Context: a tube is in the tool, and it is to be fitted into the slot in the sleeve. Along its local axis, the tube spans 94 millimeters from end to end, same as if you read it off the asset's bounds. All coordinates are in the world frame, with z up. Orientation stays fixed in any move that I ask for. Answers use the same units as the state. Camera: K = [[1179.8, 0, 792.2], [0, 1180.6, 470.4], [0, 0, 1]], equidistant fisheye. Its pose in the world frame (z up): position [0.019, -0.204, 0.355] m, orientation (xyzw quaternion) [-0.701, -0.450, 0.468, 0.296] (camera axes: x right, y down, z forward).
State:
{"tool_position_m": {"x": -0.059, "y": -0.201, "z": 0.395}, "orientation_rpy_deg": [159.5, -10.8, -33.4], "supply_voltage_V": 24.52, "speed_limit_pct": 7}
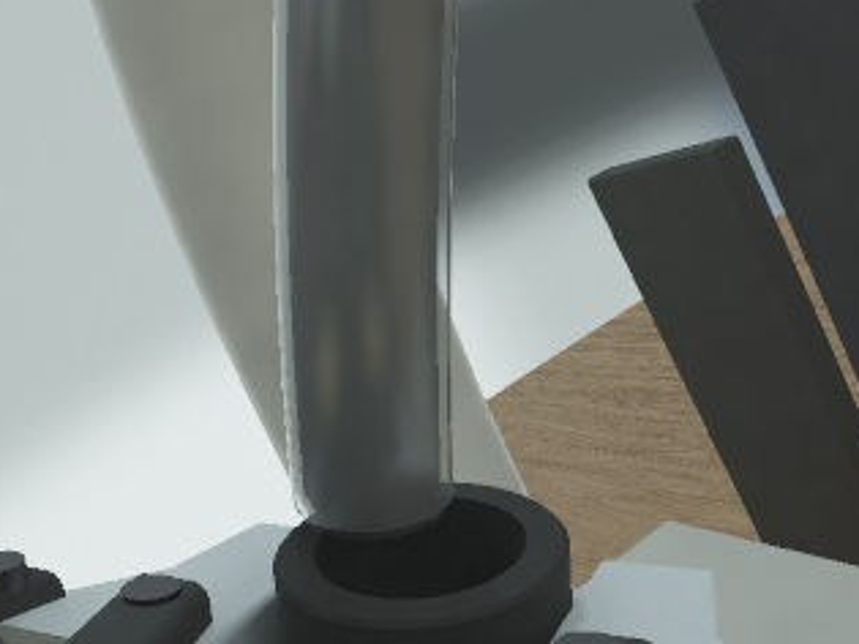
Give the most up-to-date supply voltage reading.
24.52 V
